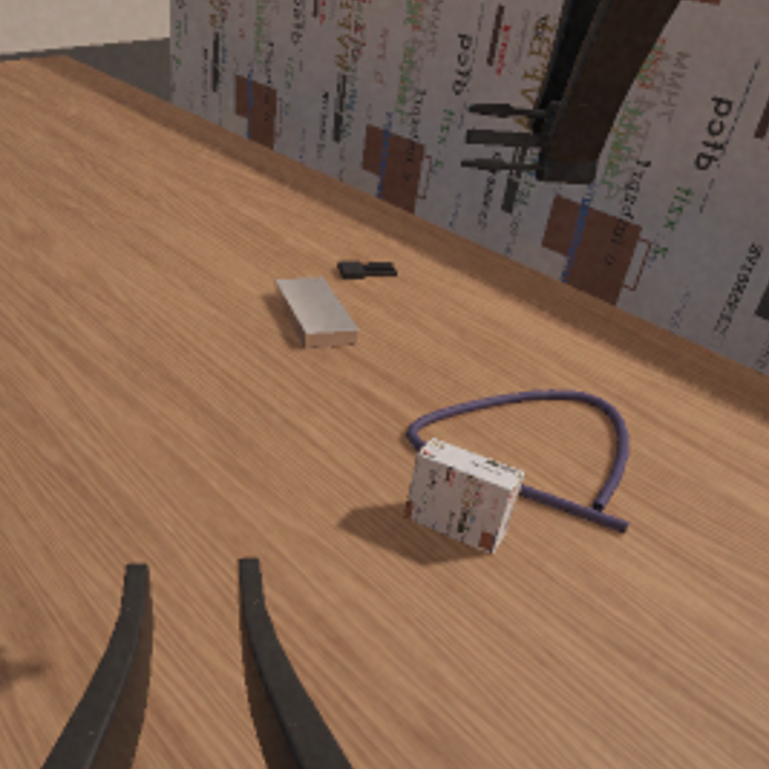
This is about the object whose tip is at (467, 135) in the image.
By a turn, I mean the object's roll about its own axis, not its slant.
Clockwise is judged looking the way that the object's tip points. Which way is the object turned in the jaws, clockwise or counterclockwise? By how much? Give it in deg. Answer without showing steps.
Clockwise, 29°
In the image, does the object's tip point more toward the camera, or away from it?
Toward
